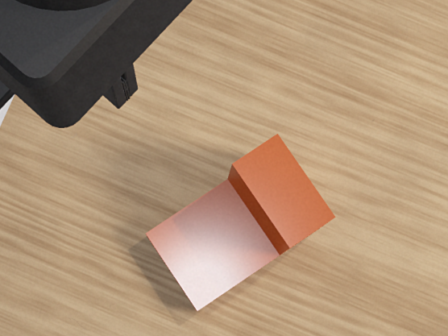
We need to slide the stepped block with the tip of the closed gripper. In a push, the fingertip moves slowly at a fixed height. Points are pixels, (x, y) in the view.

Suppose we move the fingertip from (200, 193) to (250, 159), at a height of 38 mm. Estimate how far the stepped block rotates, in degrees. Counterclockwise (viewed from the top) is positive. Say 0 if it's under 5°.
-27
